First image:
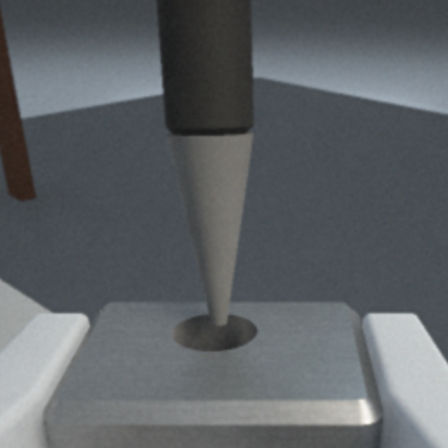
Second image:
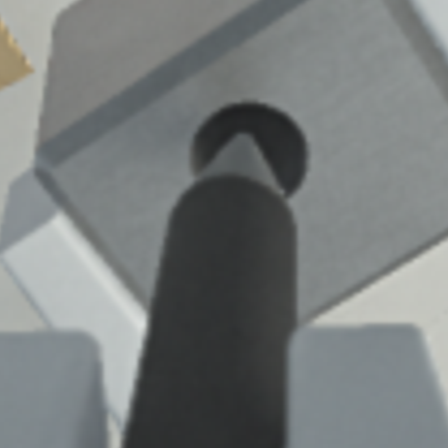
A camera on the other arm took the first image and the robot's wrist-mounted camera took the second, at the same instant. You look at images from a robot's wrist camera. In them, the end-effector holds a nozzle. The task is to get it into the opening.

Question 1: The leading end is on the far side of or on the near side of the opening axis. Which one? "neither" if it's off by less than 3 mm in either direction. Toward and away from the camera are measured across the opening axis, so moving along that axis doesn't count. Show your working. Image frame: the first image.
The first image: leading end at [218, 323], opening at [214, 331]
The second image: leading end at [242, 143], opening at [249, 158]
Let g be the gap along the axis, d the offset away from the first image's camera, and s the offset to the right in the first image
s ≈ 0.7 mm
In the first image it looks 1.2 mm out along the axis: 0.9 g + 0.44 d = 1.2
In the second image it looks -1.6 mm out along the axis: 0.4 g - 0.76 d - 0.51 s = -1.6
Solving: g = 0.4 mm, d = 1.9 mm
So: neither
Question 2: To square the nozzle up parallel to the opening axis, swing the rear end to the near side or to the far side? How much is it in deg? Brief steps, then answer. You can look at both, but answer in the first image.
Leading end at [218, 323]
30 mm back along its center line: [208, 106]
If it were straight, that would be at [208, 108]
The difference has a component of 4.3 px to the far side
At about 1.2 px/mm, that's 4.3 / 1.2 = 3.6 mm
Its rear end leans asin(3.6 / 30) = 7° that way, so its leading end points to the near side
So: Near side, 7°
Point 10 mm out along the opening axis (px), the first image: [211, 267]
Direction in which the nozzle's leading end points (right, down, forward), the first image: [0.01, 0.92, 0.39]
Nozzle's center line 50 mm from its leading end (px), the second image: [220, 341]
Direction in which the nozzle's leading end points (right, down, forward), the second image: [-0.02, -0.49, 0.87]
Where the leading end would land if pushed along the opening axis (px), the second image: [242, 142]
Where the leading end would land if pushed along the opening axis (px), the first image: [219, 325]
